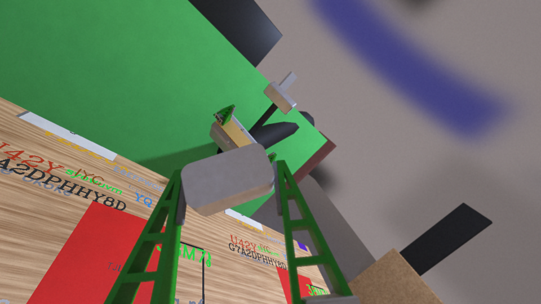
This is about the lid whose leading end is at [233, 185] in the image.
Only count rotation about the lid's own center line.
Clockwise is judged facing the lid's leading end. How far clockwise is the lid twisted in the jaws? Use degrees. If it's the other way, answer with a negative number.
16
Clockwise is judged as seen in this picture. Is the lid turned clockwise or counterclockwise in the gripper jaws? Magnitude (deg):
Counterclockwise, 16°
